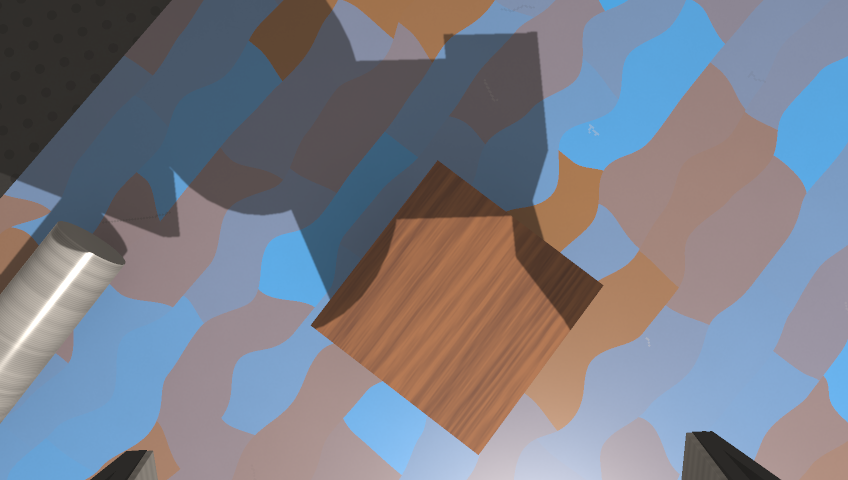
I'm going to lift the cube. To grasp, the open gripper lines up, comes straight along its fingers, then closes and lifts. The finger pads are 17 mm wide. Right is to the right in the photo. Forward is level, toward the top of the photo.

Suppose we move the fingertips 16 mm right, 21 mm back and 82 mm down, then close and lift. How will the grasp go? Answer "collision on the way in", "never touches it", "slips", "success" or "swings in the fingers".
never touches it

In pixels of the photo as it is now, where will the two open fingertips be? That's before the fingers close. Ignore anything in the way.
[316, 474] and [627, 463]

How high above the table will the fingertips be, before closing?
12 mm
